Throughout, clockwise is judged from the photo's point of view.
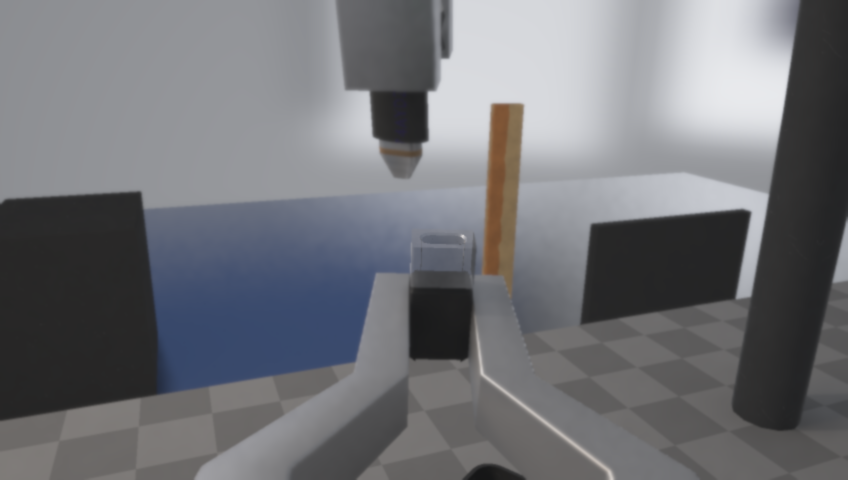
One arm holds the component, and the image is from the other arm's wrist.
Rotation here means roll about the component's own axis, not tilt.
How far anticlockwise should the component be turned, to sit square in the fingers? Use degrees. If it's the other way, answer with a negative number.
14
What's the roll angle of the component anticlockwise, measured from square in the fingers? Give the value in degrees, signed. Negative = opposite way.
-14
